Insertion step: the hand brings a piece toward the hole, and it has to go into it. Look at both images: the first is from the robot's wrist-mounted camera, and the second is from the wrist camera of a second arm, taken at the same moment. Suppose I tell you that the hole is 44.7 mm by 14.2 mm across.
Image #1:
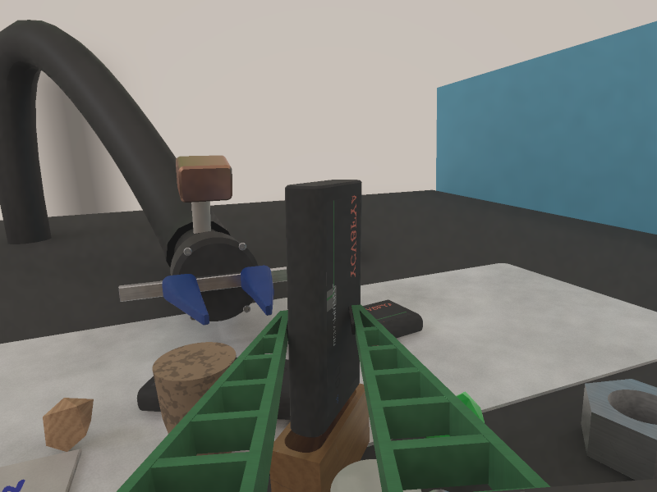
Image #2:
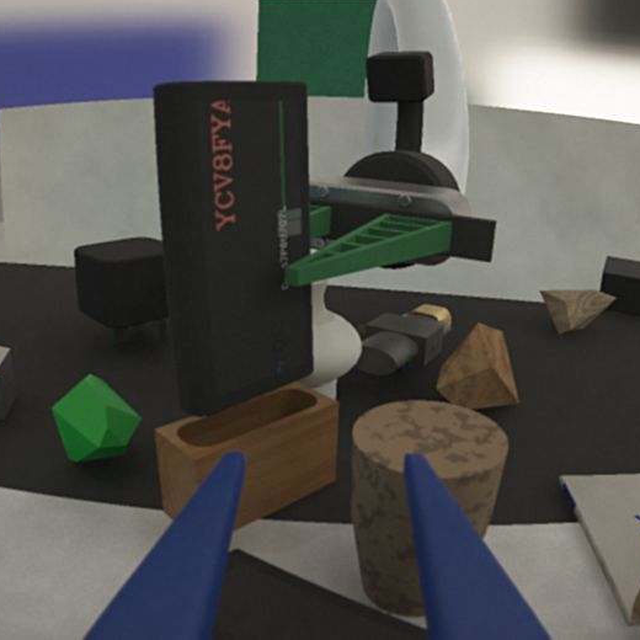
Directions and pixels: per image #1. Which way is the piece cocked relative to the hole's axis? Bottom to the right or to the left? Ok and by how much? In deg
2° left
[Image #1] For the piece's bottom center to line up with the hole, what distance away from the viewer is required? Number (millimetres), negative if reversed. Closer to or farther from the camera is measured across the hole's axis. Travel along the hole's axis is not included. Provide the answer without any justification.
+3.5
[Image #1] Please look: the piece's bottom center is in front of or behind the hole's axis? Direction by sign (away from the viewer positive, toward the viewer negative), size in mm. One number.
-3.5
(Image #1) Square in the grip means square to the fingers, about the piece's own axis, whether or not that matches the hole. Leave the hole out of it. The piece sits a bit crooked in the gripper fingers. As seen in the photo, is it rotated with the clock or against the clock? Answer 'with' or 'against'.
with
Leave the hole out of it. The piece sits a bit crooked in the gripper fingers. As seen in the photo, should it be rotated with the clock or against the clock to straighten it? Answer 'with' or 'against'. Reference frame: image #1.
against
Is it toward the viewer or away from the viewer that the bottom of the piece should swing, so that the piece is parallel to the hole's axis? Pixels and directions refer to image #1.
away
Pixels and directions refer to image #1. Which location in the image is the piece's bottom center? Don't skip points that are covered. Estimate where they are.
[328, 403]
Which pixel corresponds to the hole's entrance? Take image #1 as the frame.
[323, 413]
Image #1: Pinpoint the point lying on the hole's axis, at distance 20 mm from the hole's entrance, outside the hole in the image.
[320, 366]
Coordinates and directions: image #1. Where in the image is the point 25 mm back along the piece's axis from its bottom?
[327, 341]
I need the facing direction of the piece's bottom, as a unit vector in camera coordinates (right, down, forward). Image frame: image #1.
[0.00, 0.98, 0.20]
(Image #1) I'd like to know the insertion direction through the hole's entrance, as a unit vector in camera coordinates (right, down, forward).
[0.05, 0.97, 0.23]
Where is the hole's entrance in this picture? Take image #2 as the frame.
[250, 415]
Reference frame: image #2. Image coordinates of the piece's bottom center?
[249, 388]
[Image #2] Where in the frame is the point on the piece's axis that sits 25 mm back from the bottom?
[244, 302]
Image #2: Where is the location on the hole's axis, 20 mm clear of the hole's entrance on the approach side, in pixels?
[249, 348]
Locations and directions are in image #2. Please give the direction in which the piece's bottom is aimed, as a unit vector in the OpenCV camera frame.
[0.02, 0.95, 0.31]
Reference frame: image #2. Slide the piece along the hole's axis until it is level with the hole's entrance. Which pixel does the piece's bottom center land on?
[250, 409]
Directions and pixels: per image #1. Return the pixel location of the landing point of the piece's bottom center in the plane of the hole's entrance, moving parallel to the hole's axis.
[328, 418]
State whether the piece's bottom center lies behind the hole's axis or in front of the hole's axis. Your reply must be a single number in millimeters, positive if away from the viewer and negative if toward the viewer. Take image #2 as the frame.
+4.0
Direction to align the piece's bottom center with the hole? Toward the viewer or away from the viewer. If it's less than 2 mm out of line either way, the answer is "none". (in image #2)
toward
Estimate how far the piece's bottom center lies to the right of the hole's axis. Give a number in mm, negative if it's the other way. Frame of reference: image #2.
-0.1
